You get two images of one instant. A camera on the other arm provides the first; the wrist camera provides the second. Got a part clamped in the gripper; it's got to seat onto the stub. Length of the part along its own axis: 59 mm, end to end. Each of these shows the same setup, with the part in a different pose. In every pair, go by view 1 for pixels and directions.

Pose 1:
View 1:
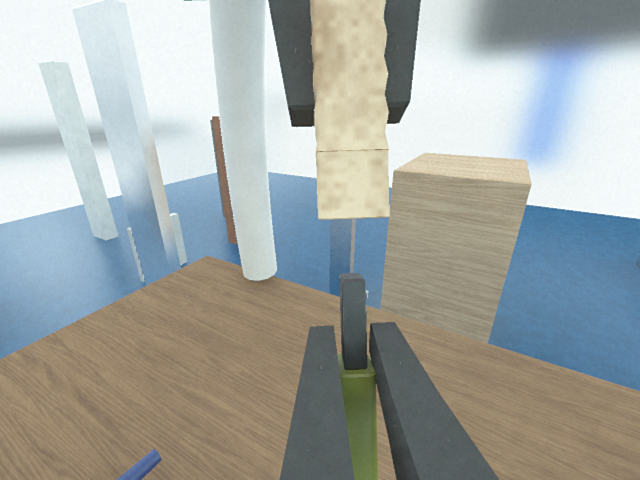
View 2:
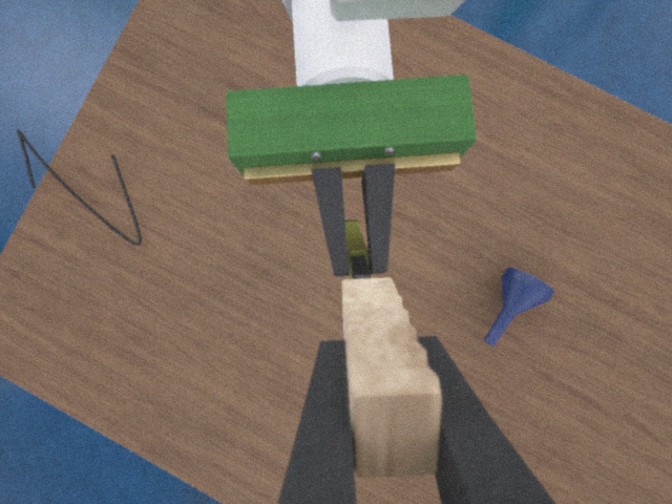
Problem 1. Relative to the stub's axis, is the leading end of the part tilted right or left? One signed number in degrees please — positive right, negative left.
0
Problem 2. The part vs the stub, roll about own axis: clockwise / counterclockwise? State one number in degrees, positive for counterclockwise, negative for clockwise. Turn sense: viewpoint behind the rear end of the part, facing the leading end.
0
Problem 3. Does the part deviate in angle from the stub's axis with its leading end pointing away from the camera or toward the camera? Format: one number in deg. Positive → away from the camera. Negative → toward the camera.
0
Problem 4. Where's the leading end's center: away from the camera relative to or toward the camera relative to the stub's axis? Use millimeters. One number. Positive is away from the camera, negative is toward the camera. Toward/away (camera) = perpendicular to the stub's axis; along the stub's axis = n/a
0.0
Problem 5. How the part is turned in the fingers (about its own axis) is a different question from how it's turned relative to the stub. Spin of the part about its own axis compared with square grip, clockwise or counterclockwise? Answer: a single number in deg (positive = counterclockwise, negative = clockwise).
0
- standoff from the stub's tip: 17.0 mm

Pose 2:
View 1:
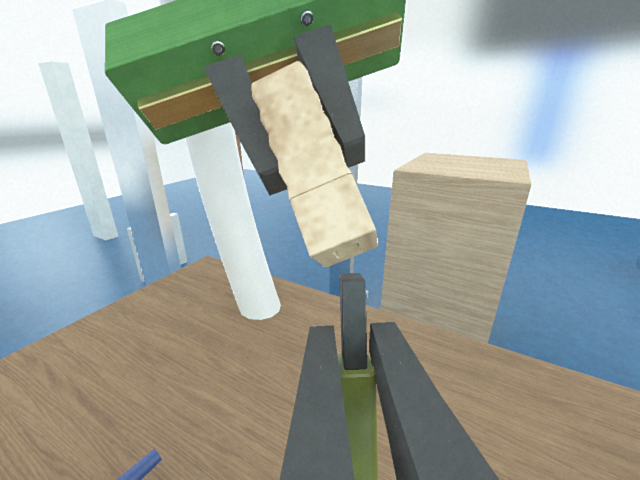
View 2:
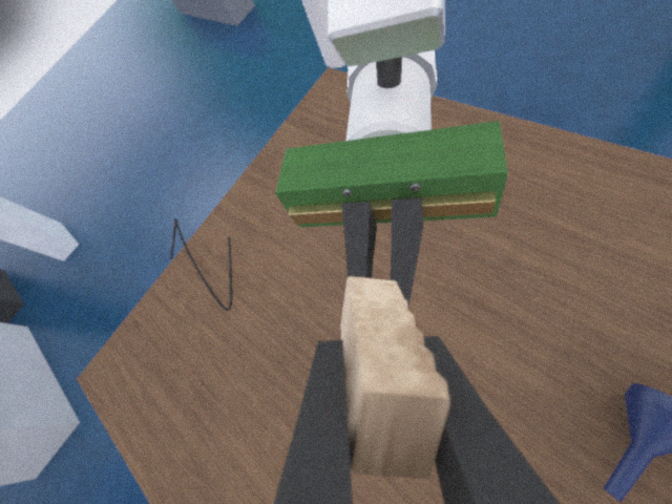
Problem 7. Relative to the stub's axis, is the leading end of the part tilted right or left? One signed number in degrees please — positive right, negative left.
20
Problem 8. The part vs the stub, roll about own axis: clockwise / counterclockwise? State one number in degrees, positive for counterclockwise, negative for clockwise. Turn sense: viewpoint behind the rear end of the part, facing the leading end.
-9
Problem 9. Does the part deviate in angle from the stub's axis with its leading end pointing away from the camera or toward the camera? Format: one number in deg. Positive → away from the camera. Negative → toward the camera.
-20
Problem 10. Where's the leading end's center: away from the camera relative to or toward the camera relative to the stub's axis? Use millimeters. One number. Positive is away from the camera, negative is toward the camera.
-1.3
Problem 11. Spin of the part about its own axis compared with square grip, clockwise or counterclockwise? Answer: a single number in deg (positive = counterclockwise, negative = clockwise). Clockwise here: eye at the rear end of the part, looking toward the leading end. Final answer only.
-9
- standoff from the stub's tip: 7.5 mm

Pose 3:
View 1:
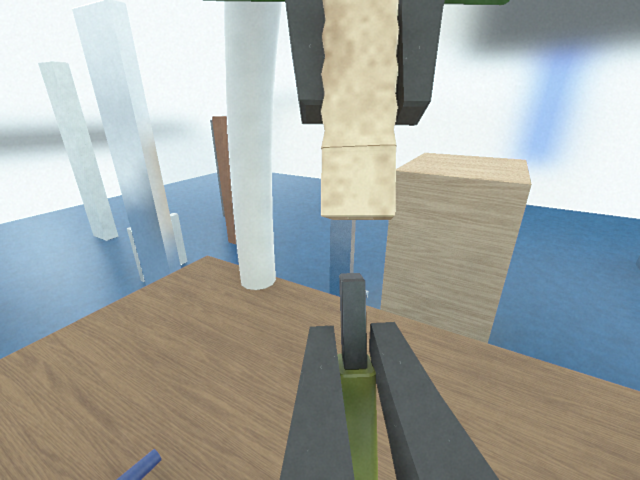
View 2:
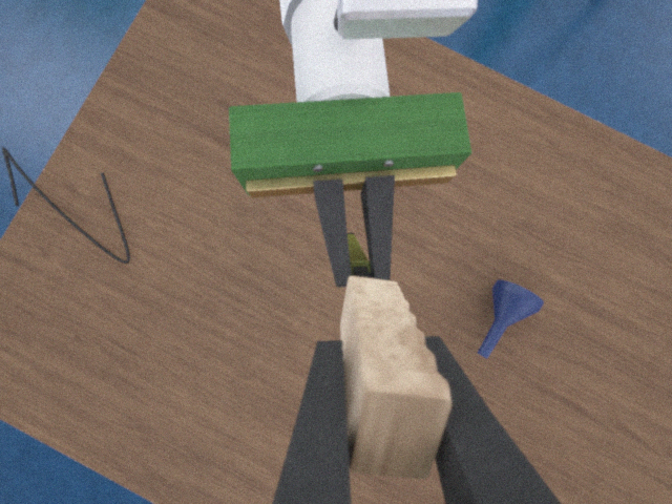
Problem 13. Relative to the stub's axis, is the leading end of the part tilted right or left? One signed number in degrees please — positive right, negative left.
-2
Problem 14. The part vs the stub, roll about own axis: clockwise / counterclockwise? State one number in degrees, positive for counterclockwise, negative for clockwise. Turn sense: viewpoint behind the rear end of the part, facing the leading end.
-11
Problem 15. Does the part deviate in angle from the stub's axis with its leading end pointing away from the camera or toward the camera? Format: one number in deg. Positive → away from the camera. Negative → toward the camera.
-3
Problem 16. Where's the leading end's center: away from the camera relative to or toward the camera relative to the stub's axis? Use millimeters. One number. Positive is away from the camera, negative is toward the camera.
-2.9
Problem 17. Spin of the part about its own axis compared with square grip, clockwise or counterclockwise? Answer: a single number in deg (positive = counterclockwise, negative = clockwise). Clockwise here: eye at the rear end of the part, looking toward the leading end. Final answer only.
-11
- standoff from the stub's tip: 16.9 mm

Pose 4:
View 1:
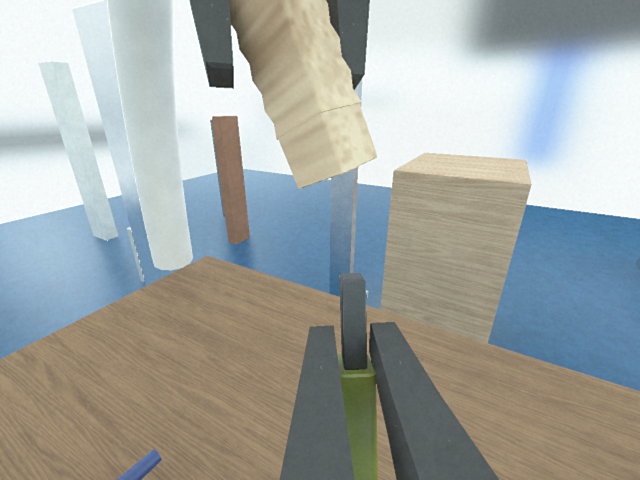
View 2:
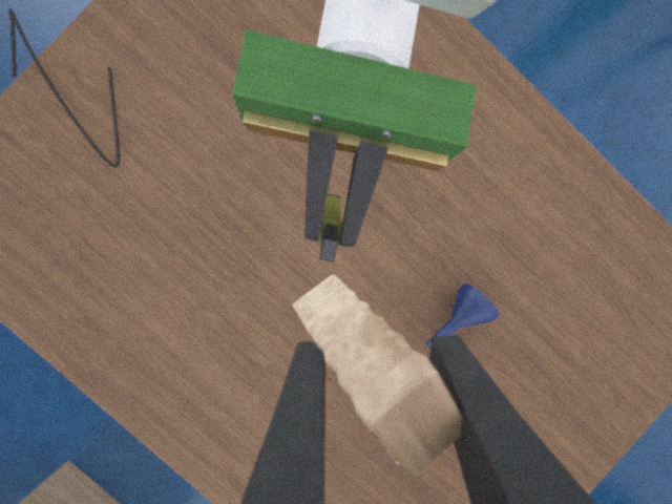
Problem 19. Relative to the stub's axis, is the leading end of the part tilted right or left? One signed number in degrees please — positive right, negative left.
19
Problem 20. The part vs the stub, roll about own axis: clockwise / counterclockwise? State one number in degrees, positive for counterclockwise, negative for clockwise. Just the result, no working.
43
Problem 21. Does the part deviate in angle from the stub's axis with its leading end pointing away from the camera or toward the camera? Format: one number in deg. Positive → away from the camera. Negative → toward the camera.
10
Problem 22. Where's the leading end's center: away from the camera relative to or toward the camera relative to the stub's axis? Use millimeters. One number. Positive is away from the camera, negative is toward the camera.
11.0
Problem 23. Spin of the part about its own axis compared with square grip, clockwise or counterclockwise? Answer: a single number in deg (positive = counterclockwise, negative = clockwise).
28
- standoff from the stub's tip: 31.5 mm
